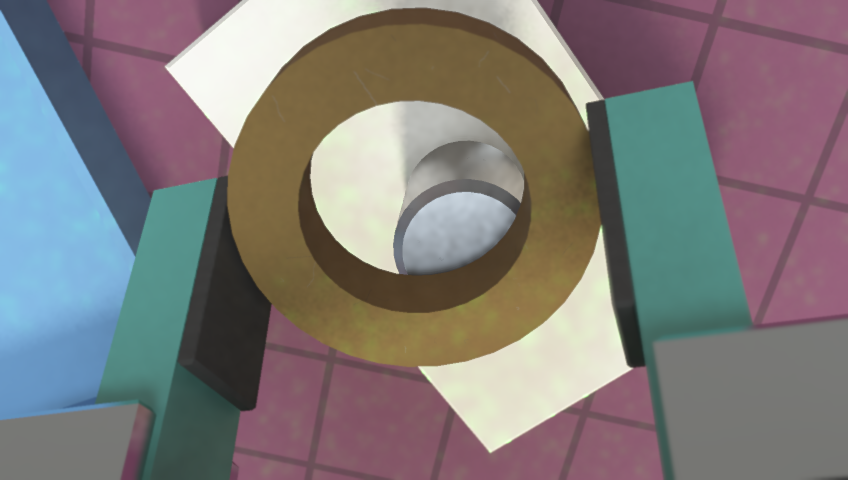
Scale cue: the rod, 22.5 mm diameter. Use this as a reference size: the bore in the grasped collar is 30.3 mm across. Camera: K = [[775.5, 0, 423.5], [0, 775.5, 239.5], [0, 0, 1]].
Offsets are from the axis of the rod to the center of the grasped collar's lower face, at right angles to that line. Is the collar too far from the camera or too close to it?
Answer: Too close to the camera, by 11.8 mm.

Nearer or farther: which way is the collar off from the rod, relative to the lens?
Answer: Nearer

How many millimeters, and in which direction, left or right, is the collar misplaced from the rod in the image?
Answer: 8.1 mm, left

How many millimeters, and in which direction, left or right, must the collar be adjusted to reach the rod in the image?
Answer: 8.1 mm, right

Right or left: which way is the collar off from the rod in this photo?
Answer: It's off to the left.

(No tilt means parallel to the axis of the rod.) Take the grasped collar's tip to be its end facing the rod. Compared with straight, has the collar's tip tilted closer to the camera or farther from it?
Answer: Closer to the camera.

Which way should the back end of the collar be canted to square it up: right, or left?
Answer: It should be canted left.

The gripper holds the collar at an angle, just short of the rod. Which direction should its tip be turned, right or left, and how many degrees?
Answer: Right, 2 degrees

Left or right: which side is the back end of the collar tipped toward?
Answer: Right
